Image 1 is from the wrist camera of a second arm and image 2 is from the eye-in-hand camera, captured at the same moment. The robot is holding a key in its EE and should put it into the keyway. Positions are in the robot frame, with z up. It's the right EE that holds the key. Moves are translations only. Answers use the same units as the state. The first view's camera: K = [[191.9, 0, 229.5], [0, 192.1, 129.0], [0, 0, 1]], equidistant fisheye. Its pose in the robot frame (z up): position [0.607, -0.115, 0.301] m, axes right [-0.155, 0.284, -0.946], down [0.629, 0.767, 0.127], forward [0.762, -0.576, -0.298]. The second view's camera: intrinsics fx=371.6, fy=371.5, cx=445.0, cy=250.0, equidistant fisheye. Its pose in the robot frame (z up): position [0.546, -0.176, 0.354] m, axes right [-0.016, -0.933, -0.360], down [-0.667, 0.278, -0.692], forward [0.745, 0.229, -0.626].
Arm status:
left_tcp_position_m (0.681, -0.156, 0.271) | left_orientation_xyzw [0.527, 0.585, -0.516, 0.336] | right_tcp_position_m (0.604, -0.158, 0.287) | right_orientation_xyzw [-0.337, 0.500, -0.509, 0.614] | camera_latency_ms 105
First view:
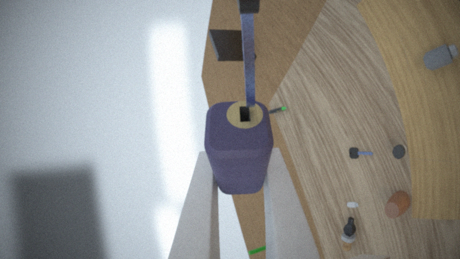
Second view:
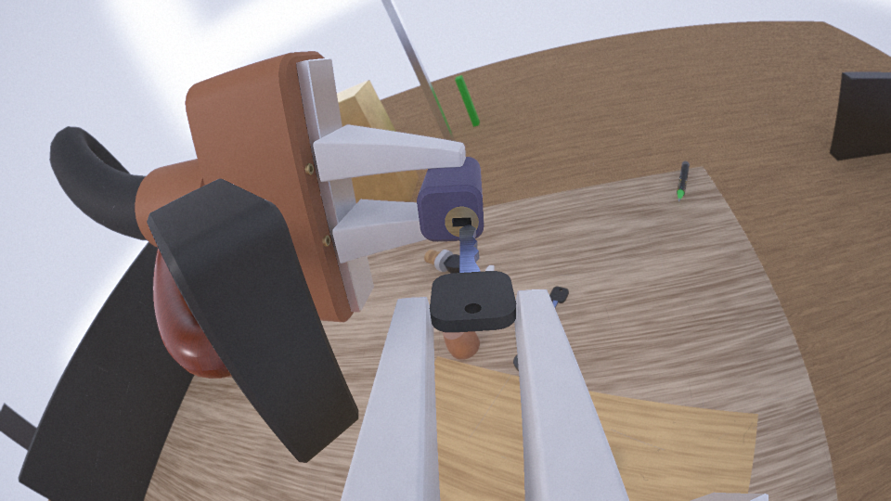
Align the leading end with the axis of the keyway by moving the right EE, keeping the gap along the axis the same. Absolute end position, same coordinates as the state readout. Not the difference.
(0.605, -0.156, 0.289)

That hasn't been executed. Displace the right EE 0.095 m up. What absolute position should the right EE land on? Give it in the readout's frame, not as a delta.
(0.604, -0.158, 0.382)
